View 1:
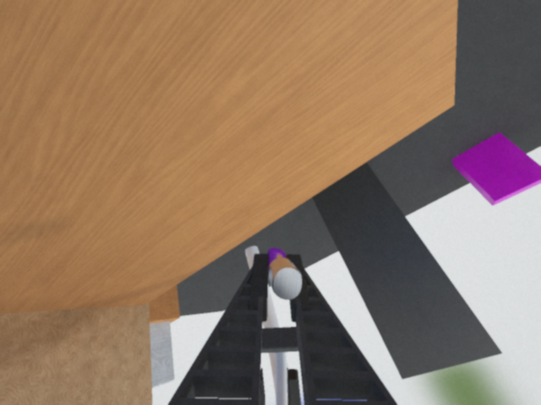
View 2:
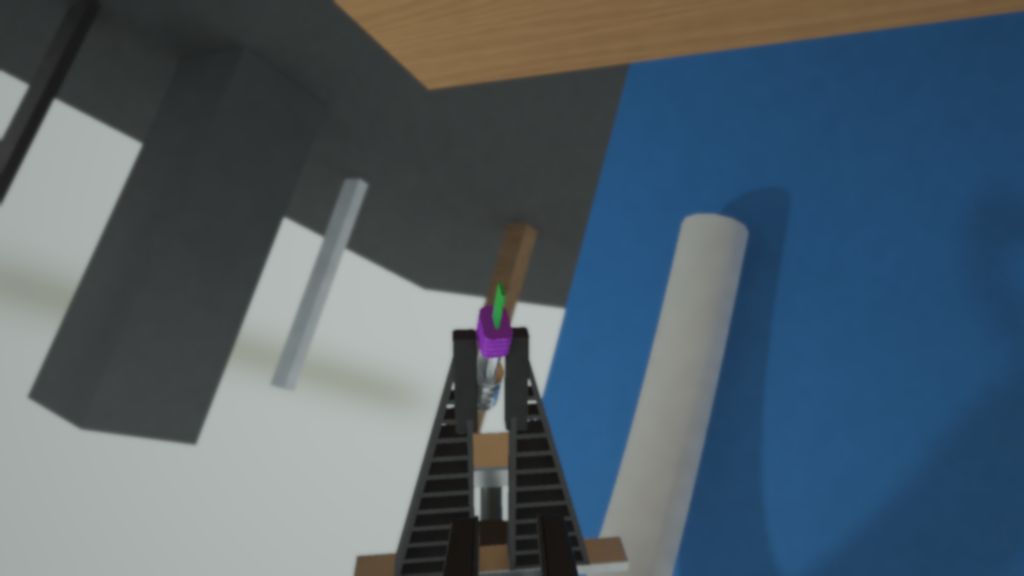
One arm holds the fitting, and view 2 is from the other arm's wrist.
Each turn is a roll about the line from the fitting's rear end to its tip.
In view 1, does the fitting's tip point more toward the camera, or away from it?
away
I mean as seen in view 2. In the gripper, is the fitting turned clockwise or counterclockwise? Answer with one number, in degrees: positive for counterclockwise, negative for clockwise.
7
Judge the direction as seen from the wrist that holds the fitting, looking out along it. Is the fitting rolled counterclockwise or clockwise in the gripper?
clockwise
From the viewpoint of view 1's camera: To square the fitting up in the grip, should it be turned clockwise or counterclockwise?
counterclockwise
